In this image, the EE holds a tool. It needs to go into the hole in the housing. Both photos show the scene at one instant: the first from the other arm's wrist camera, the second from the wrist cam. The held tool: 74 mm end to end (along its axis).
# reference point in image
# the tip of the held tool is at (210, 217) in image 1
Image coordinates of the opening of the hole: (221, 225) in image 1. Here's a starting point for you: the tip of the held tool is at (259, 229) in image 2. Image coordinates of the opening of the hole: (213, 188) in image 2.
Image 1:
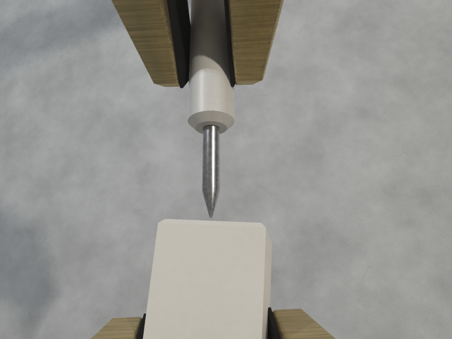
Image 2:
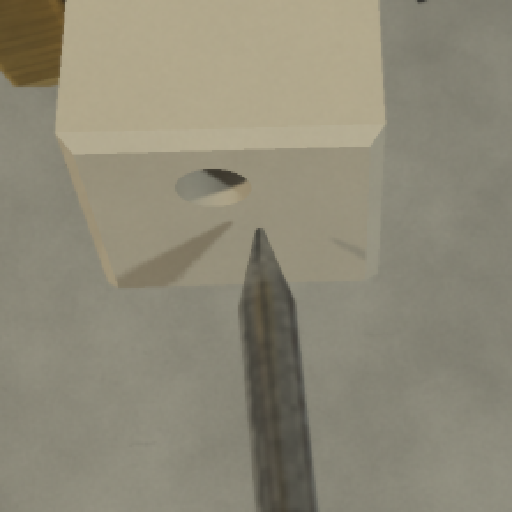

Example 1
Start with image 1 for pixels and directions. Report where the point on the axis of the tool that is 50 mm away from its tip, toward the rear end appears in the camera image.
(211, 48)

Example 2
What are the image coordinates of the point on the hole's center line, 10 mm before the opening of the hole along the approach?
(224, 184)

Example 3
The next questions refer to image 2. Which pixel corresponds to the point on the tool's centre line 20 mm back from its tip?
(283, 477)

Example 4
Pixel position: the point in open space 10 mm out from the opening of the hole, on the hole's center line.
(211, 306)

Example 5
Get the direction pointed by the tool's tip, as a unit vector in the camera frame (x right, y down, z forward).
[-0.13, -0.87, 0.48]

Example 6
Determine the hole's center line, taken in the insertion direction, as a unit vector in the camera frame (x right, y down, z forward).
[-0.05, -0.87, 0.49]

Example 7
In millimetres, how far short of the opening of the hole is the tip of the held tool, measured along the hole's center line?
2.3 mm

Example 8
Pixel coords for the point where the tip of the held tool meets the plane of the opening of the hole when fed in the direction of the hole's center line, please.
(259, 203)

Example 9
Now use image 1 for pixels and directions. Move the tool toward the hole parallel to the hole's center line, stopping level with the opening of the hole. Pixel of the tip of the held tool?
(210, 226)

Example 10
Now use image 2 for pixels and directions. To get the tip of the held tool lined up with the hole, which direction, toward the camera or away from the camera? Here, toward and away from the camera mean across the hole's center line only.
Toward

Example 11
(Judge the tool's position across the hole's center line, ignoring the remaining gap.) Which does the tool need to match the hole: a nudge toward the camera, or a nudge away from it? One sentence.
It needs a nudge toward the camera.

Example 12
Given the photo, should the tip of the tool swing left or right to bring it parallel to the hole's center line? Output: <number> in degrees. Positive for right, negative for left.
5

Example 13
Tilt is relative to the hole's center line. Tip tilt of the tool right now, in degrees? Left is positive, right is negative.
+5°
